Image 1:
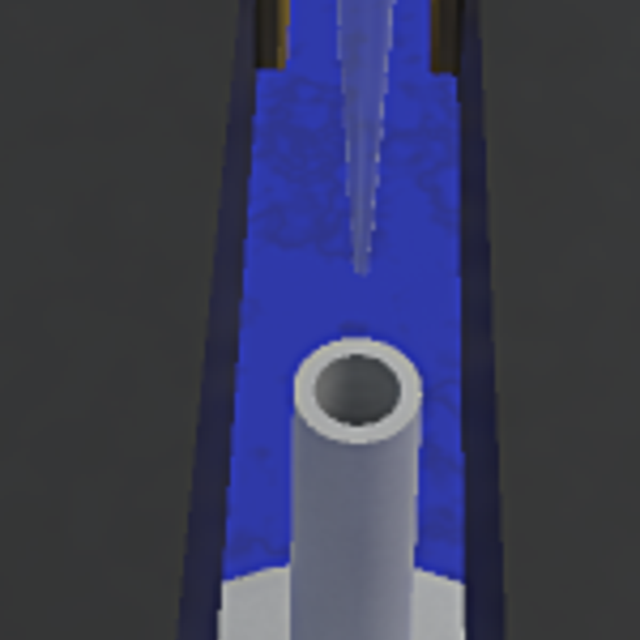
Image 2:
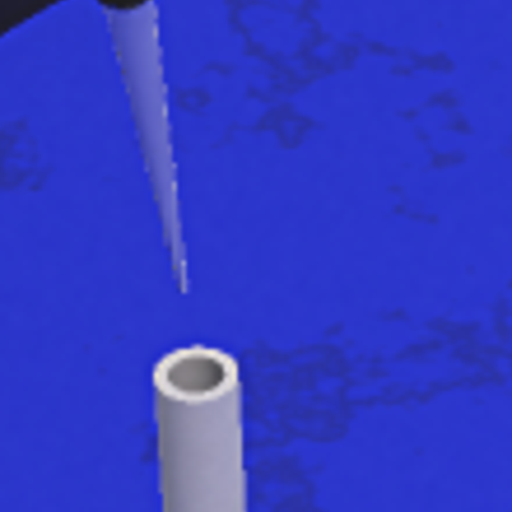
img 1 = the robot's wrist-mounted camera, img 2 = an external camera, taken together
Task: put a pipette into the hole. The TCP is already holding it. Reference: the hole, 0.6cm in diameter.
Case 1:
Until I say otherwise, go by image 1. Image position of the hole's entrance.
(357, 389)
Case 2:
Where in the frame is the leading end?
(360, 268)
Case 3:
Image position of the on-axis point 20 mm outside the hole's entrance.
(364, 168)
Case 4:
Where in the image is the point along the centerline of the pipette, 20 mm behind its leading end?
(364, 57)
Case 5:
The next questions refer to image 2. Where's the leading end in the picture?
(183, 289)
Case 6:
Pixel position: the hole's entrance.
(196, 374)
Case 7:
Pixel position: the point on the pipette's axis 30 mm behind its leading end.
(142, 71)
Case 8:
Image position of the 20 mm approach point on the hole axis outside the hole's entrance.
(187, 228)
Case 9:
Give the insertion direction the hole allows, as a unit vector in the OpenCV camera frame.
[-0.04, 0.76, 0.65]
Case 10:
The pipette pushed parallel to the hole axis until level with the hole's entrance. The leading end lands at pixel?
(188, 377)
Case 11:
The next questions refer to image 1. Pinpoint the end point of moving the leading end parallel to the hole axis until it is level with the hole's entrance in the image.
(356, 400)
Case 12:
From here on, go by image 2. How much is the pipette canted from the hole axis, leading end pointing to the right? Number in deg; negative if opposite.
5
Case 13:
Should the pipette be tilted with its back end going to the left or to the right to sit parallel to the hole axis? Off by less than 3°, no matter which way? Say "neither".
Right
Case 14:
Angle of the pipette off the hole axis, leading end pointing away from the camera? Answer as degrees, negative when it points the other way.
2
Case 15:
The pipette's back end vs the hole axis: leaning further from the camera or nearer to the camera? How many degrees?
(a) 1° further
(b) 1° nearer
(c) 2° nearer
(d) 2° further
c
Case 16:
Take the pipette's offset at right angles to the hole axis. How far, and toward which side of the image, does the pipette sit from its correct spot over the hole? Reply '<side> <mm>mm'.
left 1mm
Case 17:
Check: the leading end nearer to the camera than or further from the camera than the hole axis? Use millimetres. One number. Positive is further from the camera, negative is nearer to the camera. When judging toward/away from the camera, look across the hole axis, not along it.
0
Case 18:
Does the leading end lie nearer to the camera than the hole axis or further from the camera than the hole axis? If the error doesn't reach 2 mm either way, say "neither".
neither
